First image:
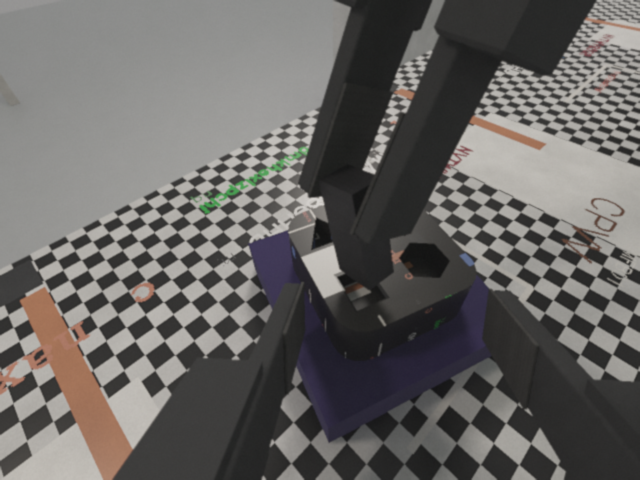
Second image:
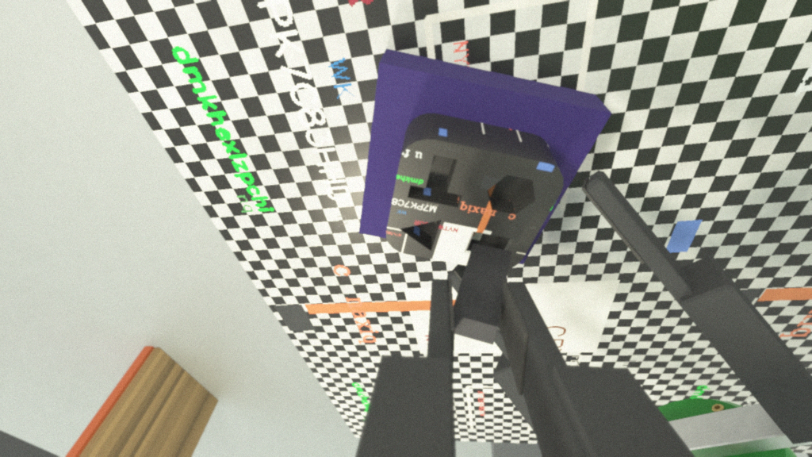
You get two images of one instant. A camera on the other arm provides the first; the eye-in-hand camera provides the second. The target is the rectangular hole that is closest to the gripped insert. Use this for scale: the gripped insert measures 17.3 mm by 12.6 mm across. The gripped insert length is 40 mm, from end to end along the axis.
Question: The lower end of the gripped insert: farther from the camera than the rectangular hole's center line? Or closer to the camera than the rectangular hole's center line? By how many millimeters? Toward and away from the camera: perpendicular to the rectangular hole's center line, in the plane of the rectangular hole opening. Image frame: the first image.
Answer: 0.9 mm farther
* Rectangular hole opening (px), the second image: [487, 246]
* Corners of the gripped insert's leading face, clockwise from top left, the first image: [339, 269], [363, 253], [394, 272], [369, 290]

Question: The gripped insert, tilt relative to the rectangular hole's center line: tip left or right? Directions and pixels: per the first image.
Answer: Right

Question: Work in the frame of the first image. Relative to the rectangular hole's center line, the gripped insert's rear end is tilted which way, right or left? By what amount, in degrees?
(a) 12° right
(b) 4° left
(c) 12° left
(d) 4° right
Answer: c
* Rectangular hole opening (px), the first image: [360, 285]
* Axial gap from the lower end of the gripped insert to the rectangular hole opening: 9.1 mm
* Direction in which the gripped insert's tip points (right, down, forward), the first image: [0.20, 0.79, 0.57]
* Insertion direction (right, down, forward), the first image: [0.03, 0.68, 0.74]

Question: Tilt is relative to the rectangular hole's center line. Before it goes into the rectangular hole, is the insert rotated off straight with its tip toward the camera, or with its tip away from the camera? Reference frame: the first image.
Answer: It's rotated with its tip toward the camera.
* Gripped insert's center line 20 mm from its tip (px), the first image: [358, 228]
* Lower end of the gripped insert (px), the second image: [490, 257]
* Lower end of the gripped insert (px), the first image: [365, 270]

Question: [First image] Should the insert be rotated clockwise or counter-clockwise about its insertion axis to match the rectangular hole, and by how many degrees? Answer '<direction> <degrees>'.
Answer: clockwise 13

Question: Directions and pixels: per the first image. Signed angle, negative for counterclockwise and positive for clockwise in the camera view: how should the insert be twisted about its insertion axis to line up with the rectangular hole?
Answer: 13°
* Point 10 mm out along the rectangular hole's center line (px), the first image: [362, 270]
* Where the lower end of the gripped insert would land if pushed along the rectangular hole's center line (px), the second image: [489, 243]
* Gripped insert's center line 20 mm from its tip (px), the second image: [482, 290]
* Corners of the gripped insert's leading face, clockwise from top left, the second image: [473, 243], [512, 251], [508, 270], [471, 262]
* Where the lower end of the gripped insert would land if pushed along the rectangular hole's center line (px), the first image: [364, 284]

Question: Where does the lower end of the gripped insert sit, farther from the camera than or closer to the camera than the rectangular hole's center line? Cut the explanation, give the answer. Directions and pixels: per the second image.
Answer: Closer
